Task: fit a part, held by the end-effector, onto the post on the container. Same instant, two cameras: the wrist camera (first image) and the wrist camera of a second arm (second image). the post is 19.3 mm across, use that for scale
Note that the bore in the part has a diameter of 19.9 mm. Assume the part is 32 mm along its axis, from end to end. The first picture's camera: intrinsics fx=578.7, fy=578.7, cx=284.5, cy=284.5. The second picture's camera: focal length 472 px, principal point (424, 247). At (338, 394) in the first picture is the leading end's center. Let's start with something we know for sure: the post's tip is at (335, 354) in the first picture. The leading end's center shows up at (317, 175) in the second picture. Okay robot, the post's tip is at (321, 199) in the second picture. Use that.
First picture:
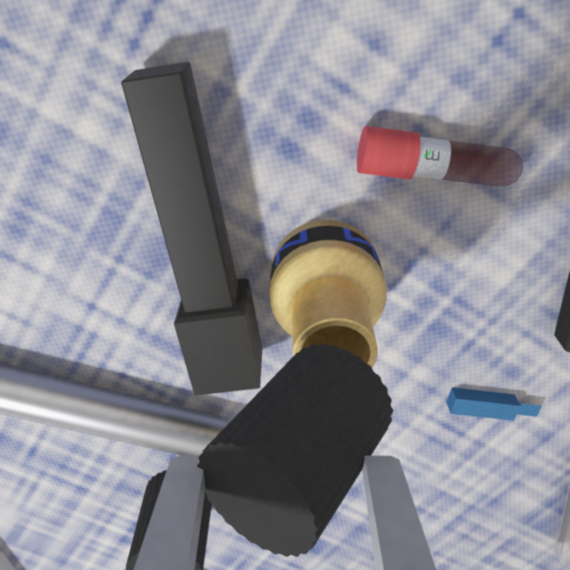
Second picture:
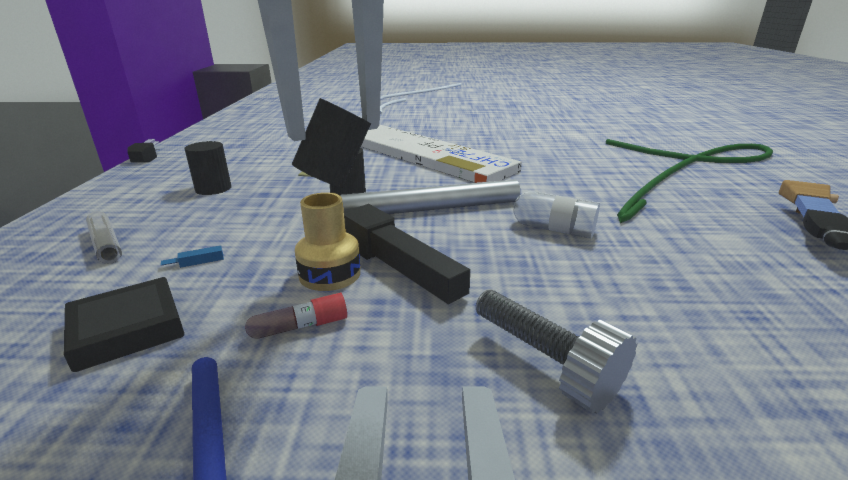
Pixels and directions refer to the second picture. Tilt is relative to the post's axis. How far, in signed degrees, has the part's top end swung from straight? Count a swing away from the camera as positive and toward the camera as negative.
+12°

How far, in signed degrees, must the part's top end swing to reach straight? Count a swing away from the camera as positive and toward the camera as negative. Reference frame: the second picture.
-12°

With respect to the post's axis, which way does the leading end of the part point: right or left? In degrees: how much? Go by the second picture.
30° left

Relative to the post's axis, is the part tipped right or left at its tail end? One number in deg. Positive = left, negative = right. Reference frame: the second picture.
-30

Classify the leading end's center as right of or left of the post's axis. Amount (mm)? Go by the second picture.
0.4 mm left
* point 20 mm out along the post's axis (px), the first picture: (343, 416)
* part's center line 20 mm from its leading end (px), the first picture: (289, 456)
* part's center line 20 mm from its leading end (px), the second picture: (335, 135)
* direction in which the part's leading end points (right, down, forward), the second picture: [-0.43, 0.89, 0.15]
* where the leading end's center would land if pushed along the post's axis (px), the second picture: (320, 198)
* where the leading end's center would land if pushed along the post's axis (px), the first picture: (334, 361)

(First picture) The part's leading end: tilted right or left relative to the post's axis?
right

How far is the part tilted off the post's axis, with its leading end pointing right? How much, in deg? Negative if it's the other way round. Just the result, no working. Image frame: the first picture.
31
